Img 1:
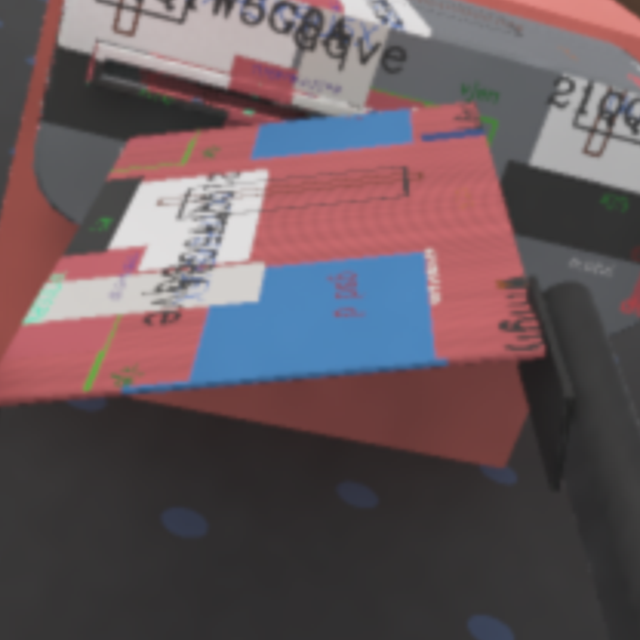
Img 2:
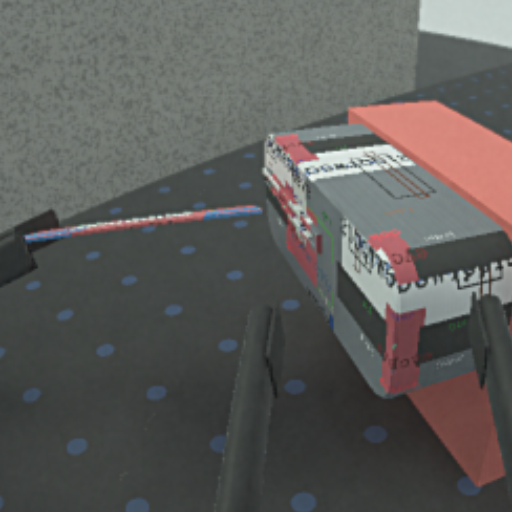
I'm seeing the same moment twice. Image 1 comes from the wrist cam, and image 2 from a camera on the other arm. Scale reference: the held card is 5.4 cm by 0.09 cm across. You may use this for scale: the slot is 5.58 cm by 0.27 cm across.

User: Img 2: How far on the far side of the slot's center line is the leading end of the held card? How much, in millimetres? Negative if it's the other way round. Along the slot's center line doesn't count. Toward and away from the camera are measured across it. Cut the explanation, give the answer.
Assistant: -3.5
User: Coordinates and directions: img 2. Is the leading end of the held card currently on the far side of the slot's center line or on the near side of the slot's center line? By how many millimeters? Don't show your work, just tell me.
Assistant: near side, 3.5 mm
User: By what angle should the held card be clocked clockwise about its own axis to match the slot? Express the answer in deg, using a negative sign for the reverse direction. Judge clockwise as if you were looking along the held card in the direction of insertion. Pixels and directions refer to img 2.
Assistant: +24
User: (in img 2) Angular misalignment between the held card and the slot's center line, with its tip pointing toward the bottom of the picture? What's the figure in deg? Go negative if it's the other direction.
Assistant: +4
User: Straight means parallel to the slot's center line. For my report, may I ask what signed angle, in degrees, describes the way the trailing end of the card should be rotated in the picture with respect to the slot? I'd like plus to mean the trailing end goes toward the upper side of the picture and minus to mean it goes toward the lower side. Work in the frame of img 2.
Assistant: -4°
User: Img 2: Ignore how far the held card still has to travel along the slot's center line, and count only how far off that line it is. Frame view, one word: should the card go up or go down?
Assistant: down
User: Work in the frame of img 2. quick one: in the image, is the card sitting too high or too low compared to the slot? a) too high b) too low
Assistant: a
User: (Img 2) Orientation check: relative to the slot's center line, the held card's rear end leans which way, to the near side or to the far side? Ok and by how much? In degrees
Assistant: far side, 9 degrees
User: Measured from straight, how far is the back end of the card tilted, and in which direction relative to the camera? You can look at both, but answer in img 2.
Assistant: 9°, away from the camera
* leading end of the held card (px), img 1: (301, 122)
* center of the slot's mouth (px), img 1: (273, 110)
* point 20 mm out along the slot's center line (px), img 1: (287, 152)
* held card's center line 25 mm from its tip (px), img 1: (292, 173)
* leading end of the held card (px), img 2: (258, 208)
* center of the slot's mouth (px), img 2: (286, 206)
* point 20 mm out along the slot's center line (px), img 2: (231, 216)
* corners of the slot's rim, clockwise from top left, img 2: (265, 174), (313, 238), (313, 245), (265, 180)
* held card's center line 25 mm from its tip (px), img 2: (186, 216)
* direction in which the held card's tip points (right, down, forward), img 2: [0.95, -0.12, 0.28]
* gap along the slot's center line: 11.2 mm
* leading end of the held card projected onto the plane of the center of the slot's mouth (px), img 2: (288, 203)
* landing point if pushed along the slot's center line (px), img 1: (293, 100)
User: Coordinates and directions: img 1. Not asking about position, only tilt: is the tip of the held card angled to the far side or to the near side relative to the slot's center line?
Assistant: far side
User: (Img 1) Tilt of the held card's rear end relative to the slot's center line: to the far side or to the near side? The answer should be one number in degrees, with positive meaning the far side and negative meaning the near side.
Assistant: -6
